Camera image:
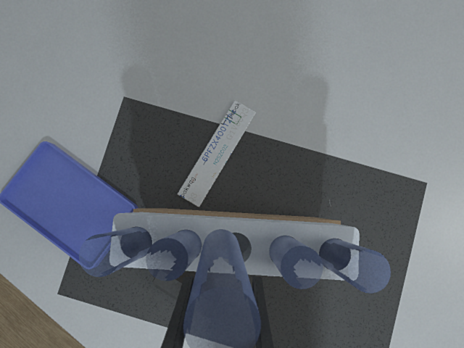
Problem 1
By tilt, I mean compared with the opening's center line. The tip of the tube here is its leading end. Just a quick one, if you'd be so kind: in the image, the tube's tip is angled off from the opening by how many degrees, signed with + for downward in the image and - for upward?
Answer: -5°

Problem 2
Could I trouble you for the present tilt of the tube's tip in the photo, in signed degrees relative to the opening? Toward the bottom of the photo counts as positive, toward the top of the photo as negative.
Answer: -5°

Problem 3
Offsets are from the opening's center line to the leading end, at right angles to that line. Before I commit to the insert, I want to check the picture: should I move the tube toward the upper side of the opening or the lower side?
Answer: Move it toward the lower side in the picture.

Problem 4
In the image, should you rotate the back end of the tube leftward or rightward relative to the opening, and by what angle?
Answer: Leftward, 4°

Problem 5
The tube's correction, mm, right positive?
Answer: 10.8 mm

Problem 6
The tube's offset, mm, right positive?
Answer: -10.8 mm

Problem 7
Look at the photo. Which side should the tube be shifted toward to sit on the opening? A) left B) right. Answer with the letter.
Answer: B
